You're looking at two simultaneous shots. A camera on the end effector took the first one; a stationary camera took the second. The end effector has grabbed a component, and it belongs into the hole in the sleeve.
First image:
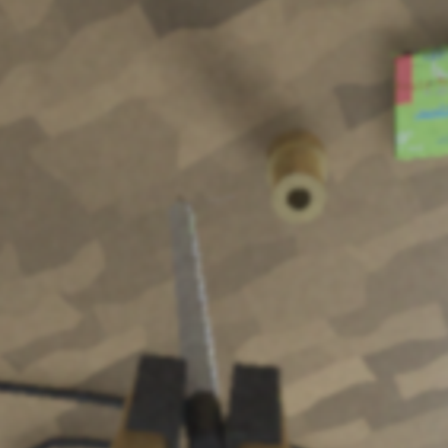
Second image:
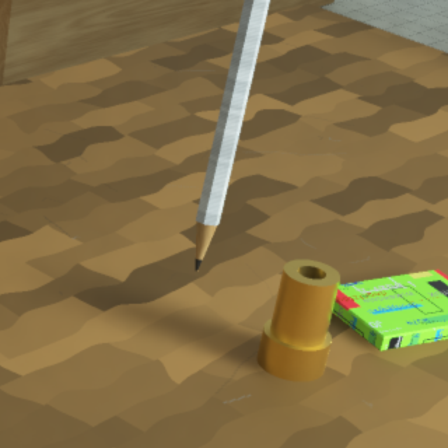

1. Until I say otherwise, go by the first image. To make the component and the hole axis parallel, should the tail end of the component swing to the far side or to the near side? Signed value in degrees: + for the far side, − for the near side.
10
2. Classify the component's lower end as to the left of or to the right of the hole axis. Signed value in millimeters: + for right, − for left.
-39
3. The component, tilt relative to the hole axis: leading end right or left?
left
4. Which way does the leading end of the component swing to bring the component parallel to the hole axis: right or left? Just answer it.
right
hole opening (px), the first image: (298, 199)
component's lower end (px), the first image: (178, 196)
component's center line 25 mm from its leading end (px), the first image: (181, 221)
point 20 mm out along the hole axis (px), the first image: (300, 228)
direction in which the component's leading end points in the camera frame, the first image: [-0.05, -0.45, 0.89]
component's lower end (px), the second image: (196, 270)
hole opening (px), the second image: (312, 272)
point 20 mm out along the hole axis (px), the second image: (326, 212)
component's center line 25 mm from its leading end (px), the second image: (214, 188)
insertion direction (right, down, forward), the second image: [-0.10, 0.85, 0.52]
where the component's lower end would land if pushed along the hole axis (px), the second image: (194, 278)
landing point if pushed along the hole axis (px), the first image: (179, 192)
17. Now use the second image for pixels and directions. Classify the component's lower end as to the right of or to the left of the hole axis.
left
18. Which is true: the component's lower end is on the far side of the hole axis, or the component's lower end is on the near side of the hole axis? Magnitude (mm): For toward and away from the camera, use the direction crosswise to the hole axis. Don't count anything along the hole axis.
near side, 19 mm
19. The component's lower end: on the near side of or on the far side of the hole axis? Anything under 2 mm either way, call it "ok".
near side
